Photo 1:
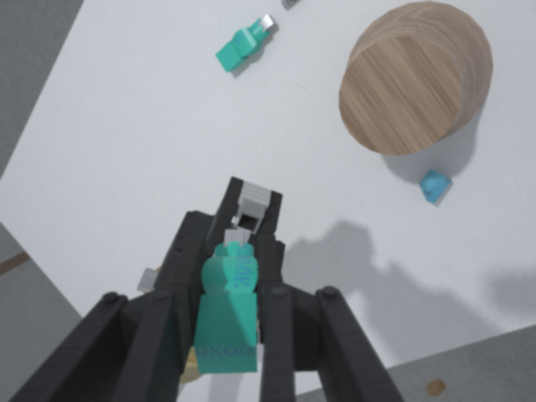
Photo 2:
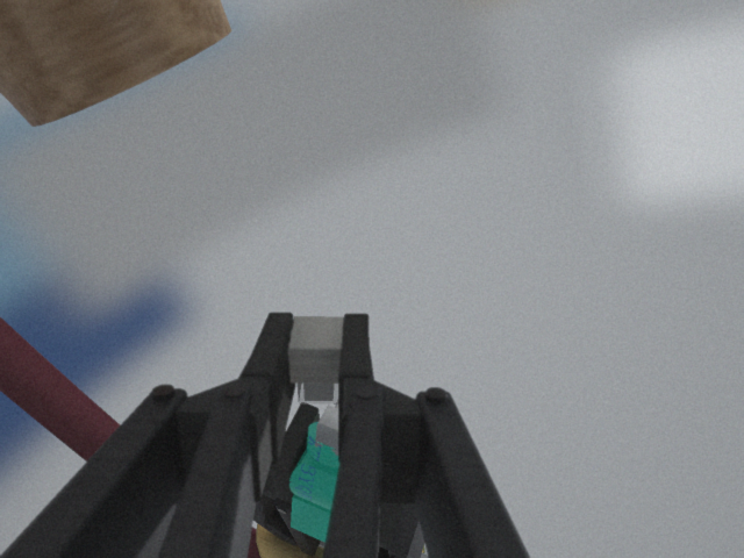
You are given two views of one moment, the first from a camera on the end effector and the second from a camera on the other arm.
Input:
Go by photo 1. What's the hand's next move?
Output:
Swing the held fitting's tail end 6° left and 2° away from the camera, pivoting on its tip. Twist it 21° clockwise, as seen from its tail end. Move the held fitting 4.5 mm right. Then slide it straight in.

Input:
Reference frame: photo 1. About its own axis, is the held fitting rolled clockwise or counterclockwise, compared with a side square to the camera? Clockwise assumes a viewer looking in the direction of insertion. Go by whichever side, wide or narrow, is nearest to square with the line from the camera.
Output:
counterclockwise
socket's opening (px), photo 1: [248, 222]
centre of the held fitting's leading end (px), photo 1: [235, 236]
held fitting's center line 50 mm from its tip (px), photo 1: [229, 324]
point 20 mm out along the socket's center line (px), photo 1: [242, 250]
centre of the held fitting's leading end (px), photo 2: [334, 418]
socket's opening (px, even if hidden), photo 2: [319, 390]
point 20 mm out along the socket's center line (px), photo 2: [321, 432]
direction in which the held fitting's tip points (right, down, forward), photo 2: [0.12, -0.80, -0.59]
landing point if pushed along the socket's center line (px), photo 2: [334, 392]
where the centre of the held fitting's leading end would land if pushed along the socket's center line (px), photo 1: [239, 220]

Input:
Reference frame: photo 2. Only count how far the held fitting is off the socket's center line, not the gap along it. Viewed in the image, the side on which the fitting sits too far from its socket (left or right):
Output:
Right

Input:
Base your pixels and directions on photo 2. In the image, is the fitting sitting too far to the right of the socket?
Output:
Yes

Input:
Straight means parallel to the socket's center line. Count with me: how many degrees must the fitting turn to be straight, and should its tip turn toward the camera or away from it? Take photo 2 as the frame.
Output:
4 degrees, away from the camera.
